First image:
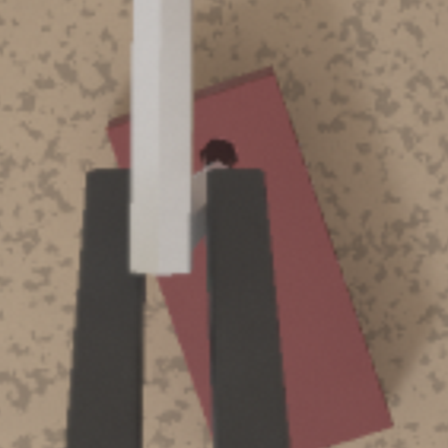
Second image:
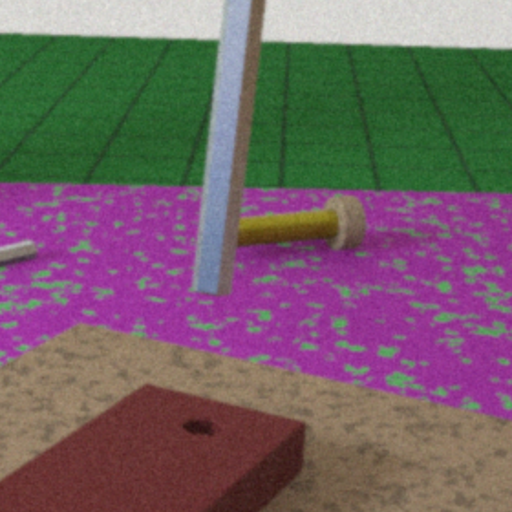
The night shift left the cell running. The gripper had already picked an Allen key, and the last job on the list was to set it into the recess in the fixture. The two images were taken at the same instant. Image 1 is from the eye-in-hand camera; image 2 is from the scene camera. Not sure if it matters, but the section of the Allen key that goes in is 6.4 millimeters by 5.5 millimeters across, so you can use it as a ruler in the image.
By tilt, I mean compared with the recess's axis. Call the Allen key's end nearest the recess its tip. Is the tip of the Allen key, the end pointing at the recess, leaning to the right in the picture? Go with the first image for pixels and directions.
Yes
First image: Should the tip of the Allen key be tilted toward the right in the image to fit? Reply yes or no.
no
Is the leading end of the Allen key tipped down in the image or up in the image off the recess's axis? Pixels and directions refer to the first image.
down
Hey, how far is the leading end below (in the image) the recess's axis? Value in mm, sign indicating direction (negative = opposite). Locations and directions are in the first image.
-1
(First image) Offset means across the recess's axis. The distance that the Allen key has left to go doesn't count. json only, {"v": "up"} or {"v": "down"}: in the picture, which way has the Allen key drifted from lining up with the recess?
{"v": "up"}
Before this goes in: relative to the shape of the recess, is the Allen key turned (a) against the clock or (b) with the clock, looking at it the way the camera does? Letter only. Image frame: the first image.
b
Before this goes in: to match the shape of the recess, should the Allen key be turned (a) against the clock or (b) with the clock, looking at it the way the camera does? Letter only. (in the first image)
a
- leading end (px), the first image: (217, 181)
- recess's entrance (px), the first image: (218, 156)
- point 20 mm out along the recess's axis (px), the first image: (218, 184)
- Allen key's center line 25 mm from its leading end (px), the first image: (205, 193)
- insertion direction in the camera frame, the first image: [0.04, -0.04, 1.00]
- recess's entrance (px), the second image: (202, 426)
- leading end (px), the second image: (211, 292)
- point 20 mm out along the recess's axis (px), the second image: (207, 310)
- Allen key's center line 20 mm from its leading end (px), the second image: (226, 163)
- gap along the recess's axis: 23 mm
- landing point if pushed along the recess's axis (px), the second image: (206, 423)
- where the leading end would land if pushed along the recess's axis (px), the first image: (217, 150)
